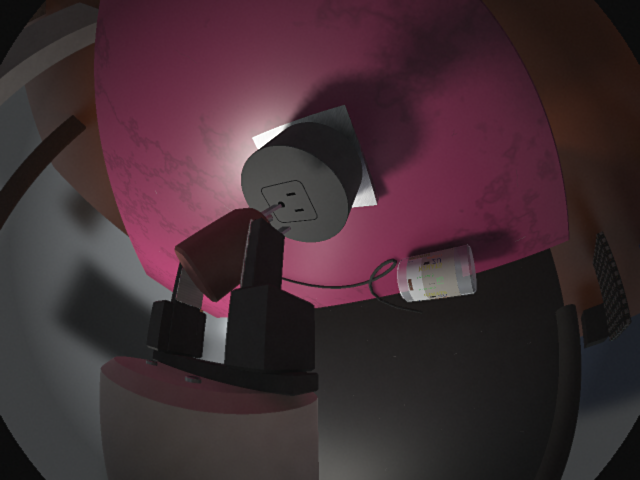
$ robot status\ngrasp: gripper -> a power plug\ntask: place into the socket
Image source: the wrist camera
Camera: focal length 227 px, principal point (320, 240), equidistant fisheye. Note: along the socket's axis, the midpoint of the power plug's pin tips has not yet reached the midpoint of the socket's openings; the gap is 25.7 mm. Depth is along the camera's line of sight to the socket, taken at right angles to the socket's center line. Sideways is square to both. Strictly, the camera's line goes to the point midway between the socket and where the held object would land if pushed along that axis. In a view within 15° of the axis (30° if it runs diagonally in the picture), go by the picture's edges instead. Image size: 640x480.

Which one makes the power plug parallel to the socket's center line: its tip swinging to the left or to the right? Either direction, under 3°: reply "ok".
Left

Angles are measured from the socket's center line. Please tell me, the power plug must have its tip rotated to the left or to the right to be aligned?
To the left.

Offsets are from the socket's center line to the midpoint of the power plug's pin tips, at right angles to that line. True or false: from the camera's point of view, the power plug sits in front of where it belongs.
True

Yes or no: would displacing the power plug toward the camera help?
No

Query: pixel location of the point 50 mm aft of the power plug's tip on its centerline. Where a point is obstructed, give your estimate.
(196, 271)

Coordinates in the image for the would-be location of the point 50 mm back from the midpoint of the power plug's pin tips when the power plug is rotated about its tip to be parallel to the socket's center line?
(224, 294)

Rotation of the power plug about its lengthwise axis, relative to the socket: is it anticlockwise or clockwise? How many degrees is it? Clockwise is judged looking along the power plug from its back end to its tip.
Anticlockwise, 4.1°

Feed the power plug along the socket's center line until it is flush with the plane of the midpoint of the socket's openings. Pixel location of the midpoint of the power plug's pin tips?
(296, 189)

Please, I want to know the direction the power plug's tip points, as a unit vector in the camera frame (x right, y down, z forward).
[0.62, -0.52, 0.59]

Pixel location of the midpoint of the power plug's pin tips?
(276, 216)

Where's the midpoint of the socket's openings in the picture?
(288, 203)

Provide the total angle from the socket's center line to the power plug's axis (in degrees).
19.9°
